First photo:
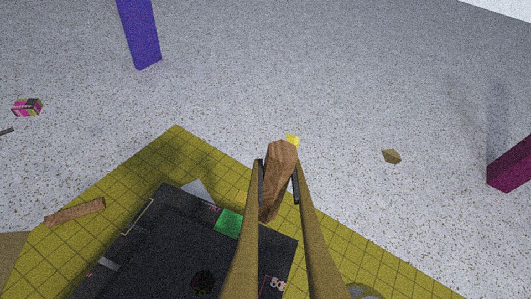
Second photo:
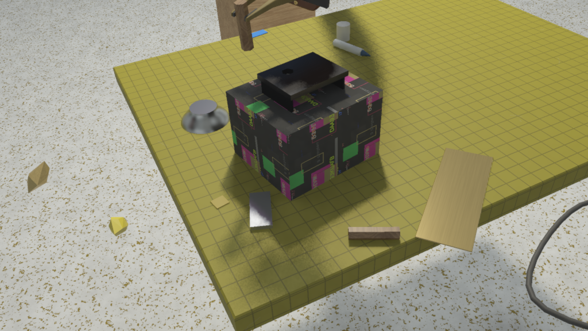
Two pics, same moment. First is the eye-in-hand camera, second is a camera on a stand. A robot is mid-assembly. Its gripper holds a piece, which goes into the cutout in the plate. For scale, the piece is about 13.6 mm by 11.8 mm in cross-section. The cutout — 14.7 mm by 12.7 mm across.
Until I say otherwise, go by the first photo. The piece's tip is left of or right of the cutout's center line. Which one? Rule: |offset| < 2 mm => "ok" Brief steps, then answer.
Lower end at (264, 213), cutout at (203, 282)
Gap along the axis ≈ 34.2 mm
Pushed straight in, it lands at (257, 236)
Its miss has a component of 49.6 px right
Scale that way ≈ 1.63 px/mm
Offset = 49.6 / 1.63 = 30.4 mm
Answer: right
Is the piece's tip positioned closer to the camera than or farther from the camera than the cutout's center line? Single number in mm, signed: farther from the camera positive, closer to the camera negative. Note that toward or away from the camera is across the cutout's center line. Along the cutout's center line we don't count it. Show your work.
The first photo: lower end at (264, 213), cutout at (203, 282)
The second photo: lower end at (247, 48), cutout at (287, 71)
Let g be the gap along the axis, d the offset away from the first photo's camera, and s the offset to the right in the first photo
s ≈ 30.5 mm
In the first photo it looks 21.9 mm out along the axis: 0.23 g + 0.89 d - 0.39 s = 21.9
In the second photo it looks 27.2 mm out along the axis: 0.88 g - 0.39 d + 0.27 s = 27.2
Solving: g = 34.4 mm, d = 29.1 mm
Answer: +29.1
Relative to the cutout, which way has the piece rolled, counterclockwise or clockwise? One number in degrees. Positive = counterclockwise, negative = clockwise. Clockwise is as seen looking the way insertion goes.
+24
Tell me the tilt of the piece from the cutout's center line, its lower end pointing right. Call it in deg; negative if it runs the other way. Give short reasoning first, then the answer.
Lower end at (264, 213)
50 mm back along its center line: (282, 153)
If it were straight, that would be at (280, 157)
The difference has a component of 2.1 px right
At about 2.41 px/mm, that's 2.1 / 2.41 = 0.9 mm
Its upper end leans asin(0.9 / 50) = 1° that way, so its lower end points left
Answer: -1
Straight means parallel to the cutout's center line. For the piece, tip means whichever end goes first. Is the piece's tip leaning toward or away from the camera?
It's leaning toward the camera.
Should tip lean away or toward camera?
away
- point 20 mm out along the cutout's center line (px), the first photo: (200, 273)
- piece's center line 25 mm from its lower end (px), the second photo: (244, 26)
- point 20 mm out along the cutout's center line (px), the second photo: (286, 55)
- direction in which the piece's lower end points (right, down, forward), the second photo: [0.09, 0.76, 0.64]
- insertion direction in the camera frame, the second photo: [0.05, 0.78, 0.62]
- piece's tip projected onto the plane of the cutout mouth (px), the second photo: (250, 76)
